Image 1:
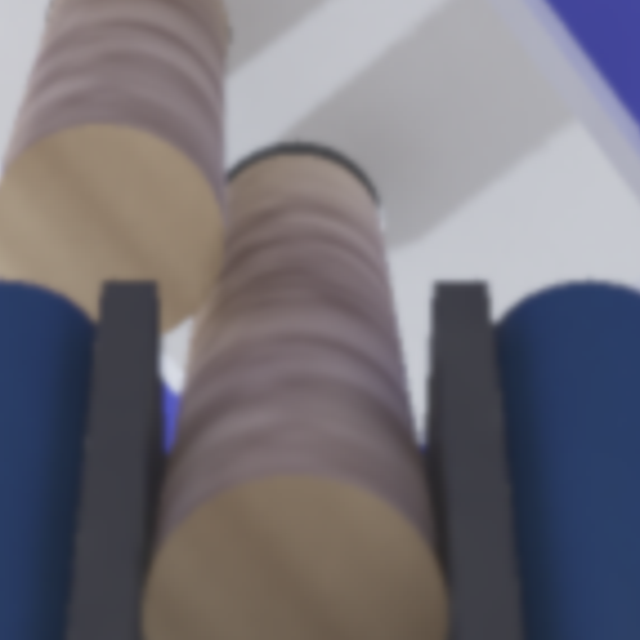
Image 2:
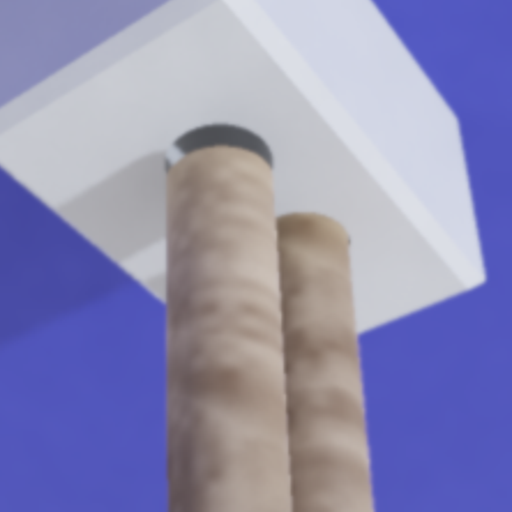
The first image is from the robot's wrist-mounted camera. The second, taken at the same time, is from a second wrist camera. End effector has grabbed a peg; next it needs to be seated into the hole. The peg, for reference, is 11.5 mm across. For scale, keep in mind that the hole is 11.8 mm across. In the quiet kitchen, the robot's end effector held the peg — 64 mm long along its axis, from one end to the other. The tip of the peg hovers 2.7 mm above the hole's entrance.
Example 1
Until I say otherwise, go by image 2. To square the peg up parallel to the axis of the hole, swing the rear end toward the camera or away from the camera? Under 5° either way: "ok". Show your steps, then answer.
Tip at (219, 181)
30 mm back along its center line: (226, 434)
If it were straight, that would be at (220, 415)
The difference has a component of 20.7 px away from the camera
At about 5.76 px/mm, that's 20.7 / 5.76 = 3.6 mm
Its rear end leans asin(3.6 / 30) = 7° that way, so its tip points toward the camera
Answer: toward

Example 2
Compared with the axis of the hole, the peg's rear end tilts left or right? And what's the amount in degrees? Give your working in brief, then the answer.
Tip at (219, 181)
30 mm back along its center line: (226, 434)
If it were straight, that would be at (220, 415)
The difference has a component of 6.1 px right
At about 10.68 px/mm, that's 6.1 / 10.68 = 0.6 mm
Its rear end leans asin(0.6 / 30) = 1° that way, so its tip points left
Answer: right, 1°
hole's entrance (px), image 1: (294, 226)
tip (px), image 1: (295, 241)
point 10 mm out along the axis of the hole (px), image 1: (298, 279)
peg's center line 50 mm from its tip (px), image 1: (295, 493)
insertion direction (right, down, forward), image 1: [-0.02, -0.42, 0.91]
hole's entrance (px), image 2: (218, 164)
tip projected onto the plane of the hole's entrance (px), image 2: (219, 163)
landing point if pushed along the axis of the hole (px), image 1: (294, 227)

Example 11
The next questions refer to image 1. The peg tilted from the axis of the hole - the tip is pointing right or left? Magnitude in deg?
right, 1°

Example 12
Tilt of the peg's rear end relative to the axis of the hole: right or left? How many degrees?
left, 1°
